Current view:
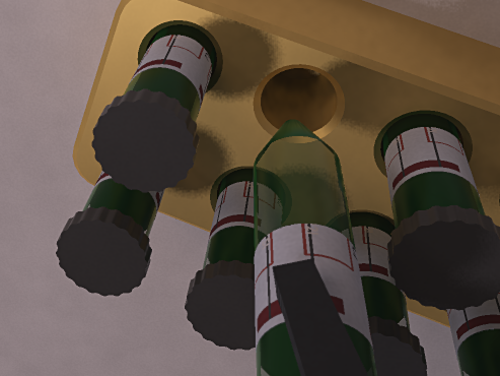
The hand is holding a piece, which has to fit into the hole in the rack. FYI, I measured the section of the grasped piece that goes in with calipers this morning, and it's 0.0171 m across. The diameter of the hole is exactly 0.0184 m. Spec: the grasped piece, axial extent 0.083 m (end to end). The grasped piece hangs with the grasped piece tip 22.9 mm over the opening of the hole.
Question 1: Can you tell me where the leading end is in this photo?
(292, 127)
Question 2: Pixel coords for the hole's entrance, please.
(298, 104)
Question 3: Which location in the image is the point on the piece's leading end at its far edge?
(291, 135)
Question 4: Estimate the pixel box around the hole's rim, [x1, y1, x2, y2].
[260, 70, 337, 137]
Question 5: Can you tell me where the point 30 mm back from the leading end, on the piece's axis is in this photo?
(300, 218)
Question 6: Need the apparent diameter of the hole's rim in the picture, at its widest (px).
77 px
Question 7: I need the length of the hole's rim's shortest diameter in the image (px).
66 px
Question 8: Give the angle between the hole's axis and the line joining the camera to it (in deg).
25.5 degrees
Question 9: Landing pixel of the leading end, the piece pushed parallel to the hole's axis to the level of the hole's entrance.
(295, 84)
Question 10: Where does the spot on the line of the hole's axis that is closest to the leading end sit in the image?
(295, 149)
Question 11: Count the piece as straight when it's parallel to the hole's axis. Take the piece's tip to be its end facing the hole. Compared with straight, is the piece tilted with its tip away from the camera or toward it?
It's tilted with its tip toward the camera.
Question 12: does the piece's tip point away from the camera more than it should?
no
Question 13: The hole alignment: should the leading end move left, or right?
right
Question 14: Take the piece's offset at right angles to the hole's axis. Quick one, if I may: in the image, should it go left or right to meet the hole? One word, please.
right
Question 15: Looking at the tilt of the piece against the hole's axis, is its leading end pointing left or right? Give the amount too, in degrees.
left, 5.1 degrees
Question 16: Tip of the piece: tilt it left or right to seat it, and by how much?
Right by 5.1°
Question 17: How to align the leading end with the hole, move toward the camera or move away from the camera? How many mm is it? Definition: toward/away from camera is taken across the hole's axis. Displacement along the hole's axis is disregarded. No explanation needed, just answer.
away, 5.4 mm
